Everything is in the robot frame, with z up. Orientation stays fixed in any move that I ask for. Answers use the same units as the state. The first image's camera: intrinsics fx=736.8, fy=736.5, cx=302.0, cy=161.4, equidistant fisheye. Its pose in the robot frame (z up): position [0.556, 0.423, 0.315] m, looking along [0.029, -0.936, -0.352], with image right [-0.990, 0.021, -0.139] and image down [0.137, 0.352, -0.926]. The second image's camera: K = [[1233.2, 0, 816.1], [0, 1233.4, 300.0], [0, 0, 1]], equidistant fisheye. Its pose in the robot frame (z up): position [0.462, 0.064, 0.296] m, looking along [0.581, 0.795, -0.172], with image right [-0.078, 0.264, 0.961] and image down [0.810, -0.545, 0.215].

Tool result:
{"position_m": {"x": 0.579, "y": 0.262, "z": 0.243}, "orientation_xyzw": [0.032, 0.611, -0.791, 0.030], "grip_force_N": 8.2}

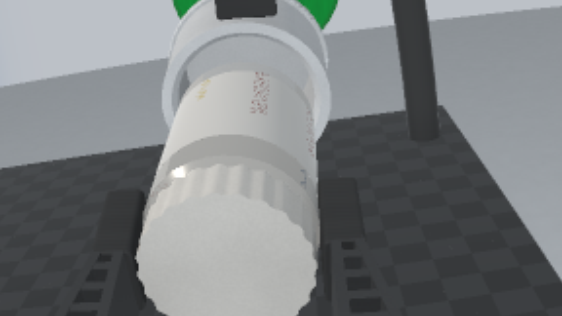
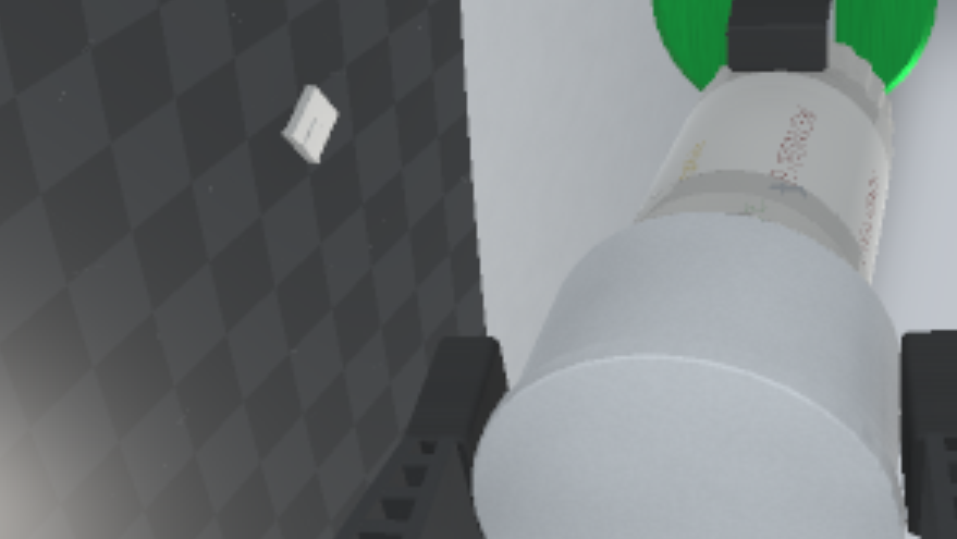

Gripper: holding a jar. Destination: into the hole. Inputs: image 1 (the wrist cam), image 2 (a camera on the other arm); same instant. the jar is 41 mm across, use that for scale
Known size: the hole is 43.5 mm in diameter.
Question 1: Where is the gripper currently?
{"x": 0.579, "y": 0.262, "z": 0.243}
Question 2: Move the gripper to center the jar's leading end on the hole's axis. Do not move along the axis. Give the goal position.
{"x": 0.579, "y": 0.262, "z": 0.243}
